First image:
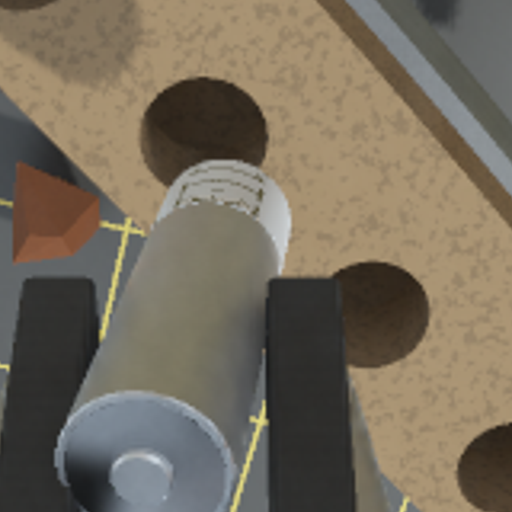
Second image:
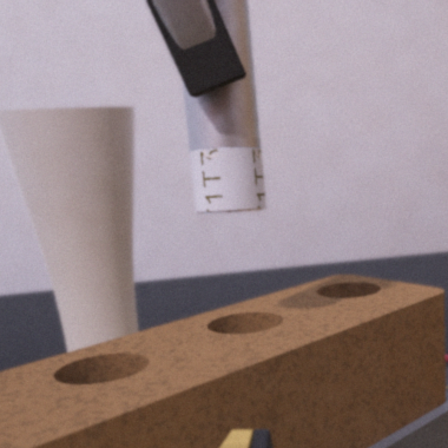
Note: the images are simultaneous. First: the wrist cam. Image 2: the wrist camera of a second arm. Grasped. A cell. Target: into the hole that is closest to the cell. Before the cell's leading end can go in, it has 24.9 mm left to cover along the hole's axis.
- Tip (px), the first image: (226, 218)
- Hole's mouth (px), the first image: (203, 138)
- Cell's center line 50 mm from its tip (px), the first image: (143, 472)
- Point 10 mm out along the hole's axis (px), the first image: (201, 166)
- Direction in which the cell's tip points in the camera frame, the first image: [0.13, -0.48, 0.87]
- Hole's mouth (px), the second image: (245, 322)
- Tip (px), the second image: (231, 211)
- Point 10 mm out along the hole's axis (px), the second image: (241, 278)
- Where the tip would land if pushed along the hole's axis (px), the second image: (243, 326)
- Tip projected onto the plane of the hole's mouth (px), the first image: (227, 142)
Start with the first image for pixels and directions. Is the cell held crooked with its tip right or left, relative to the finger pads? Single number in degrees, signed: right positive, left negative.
7
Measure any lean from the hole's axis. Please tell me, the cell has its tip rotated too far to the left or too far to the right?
Too far to the right.
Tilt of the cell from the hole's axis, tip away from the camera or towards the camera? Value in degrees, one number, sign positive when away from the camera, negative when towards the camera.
0
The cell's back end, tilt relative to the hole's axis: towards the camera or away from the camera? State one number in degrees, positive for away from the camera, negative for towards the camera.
0
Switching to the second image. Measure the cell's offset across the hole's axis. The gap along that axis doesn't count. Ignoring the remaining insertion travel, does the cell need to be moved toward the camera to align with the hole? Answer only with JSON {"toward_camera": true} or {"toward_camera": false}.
{"toward_camera": false}
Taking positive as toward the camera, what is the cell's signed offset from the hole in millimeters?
+3 mm
